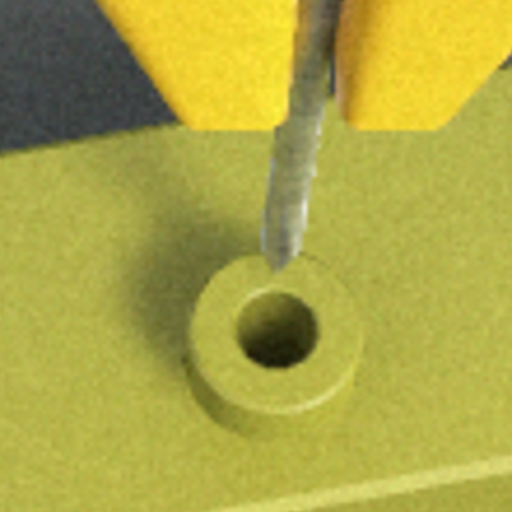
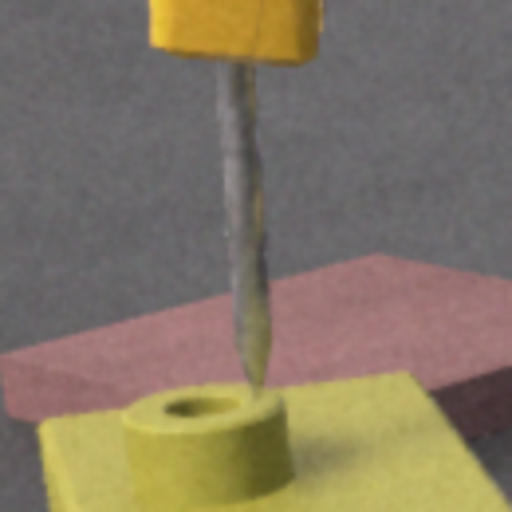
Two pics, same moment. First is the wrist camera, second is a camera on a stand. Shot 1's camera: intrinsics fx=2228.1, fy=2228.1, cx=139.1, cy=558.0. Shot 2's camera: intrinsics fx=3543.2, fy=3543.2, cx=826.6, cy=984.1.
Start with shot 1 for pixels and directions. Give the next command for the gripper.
Swing the grasped pin's top 3.5° toward the camera, pivoting on its bottom. Move the grasped pin 4.1 mm toward the camera. Then guide it straight in.
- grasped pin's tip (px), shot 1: (276, 272)
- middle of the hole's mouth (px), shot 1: (276, 328)
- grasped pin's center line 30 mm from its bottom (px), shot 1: (312, 31)
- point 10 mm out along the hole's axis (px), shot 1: (285, 269)
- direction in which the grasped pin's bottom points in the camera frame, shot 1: [-0.01, 0.34, 0.94]
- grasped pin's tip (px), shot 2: (257, 398)
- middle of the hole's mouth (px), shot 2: (202, 405)
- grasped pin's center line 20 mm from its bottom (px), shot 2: (240, 136)
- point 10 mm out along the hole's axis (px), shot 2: (185, 275)
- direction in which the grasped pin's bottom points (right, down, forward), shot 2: [-0.01, 0.90, 0.43]
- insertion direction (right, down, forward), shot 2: [0.05, 0.90, 0.43]
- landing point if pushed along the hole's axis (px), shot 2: (257, 400)
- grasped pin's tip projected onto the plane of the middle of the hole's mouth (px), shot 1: (275, 273)
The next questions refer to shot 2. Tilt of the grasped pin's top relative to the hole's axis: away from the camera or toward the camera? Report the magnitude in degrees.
toward, 1.1°
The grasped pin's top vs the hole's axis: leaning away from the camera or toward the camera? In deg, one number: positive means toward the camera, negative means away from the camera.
1.1
